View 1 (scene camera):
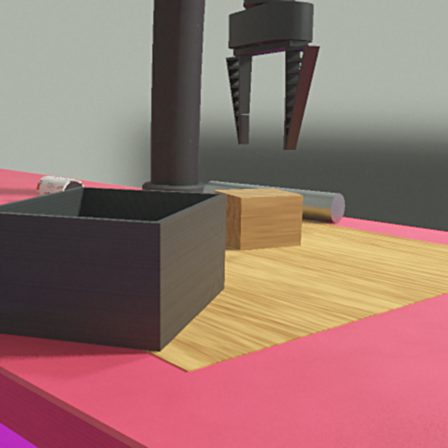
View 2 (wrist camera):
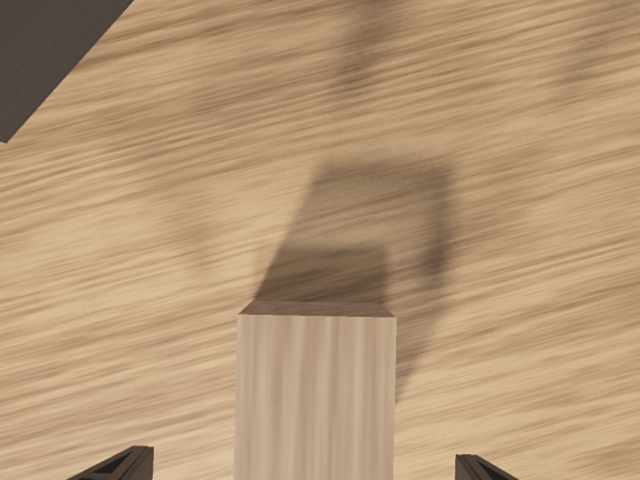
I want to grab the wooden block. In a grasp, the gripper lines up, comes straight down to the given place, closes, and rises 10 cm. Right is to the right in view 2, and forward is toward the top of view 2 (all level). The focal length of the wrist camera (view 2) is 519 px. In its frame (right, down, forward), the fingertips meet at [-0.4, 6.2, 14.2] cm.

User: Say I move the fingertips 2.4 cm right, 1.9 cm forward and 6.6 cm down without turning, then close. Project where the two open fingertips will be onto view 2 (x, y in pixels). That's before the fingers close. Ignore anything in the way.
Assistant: [263, 346] and [467, 352]

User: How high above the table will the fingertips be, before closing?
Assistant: 2.2 cm

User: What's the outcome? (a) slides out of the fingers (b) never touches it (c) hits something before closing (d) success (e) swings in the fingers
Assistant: c
